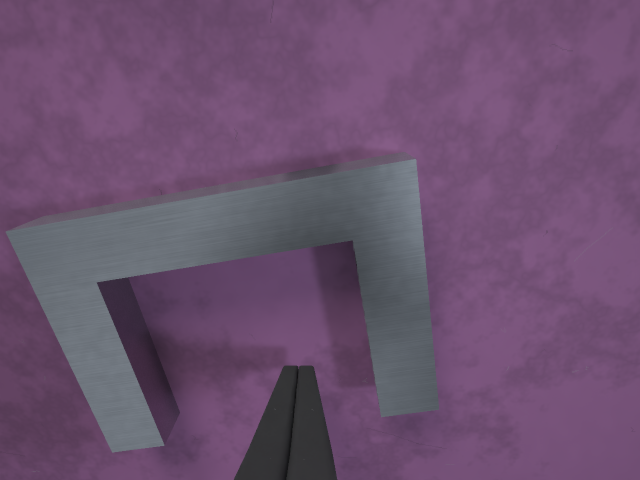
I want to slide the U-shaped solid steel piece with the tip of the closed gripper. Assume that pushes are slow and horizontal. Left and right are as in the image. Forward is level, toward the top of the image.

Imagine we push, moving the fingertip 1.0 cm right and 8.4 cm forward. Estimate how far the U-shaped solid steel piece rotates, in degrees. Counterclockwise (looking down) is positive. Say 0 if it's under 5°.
16

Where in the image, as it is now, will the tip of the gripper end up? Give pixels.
[325, 161]

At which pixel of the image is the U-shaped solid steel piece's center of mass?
[237, 287]
